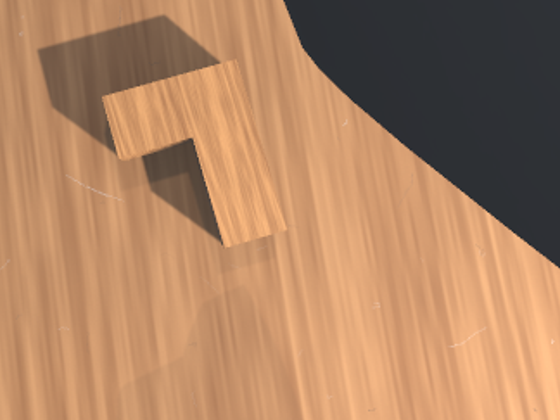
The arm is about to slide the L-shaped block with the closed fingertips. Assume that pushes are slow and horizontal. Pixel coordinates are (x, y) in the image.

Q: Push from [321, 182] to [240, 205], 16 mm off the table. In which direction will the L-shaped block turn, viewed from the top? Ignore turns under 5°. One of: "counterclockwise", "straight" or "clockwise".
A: clockwise
